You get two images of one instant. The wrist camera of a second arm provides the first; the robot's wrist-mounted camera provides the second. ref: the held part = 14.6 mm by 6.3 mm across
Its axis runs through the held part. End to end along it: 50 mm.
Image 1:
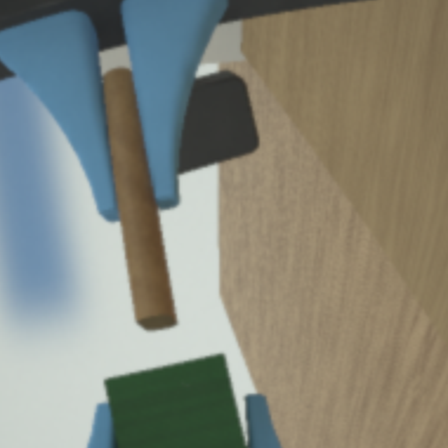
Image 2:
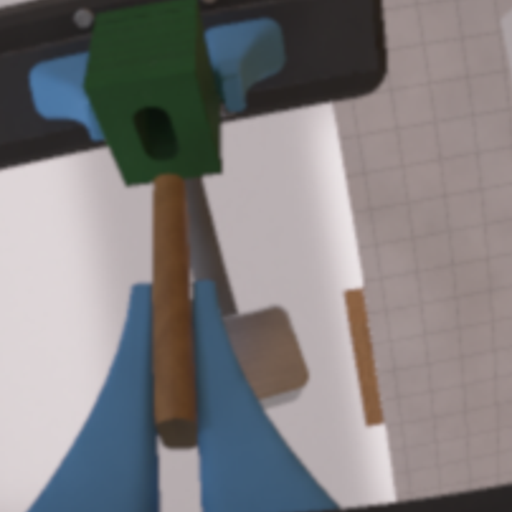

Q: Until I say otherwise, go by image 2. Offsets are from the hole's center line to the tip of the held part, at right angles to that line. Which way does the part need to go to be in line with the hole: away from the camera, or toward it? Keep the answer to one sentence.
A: It needs to go toward the camera.

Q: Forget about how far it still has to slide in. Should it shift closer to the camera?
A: Yes

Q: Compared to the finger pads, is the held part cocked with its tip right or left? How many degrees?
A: Left, 1°

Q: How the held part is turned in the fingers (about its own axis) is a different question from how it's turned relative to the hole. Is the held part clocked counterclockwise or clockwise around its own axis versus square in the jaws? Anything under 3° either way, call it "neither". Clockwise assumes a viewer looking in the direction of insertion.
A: neither

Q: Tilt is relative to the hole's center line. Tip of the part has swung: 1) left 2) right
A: 1

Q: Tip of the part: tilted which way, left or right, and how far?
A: 2° to the left

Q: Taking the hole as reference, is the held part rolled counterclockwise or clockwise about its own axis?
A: Clockwise

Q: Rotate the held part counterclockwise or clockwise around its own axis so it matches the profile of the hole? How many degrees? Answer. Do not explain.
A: Counterclockwise, 8°

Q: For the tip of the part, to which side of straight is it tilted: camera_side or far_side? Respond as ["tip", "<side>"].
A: ["tip", "far_side"]

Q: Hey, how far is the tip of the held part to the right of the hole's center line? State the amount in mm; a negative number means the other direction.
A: +3.3

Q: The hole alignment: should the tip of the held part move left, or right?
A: Left
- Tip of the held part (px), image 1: (157, 323)
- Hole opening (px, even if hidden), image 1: (165, 371)
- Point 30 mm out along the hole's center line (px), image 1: (135, 226)
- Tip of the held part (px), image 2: (170, 199)
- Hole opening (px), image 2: (156, 134)
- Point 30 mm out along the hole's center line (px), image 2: (151, 263)
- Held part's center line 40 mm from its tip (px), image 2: (176, 382)
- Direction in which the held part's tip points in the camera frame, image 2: [-0.12, -0.75, 0.65]
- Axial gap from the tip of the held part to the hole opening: 7.9 mm
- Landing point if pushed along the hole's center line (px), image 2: (171, 169)
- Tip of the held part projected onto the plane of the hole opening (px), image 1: (167, 366)
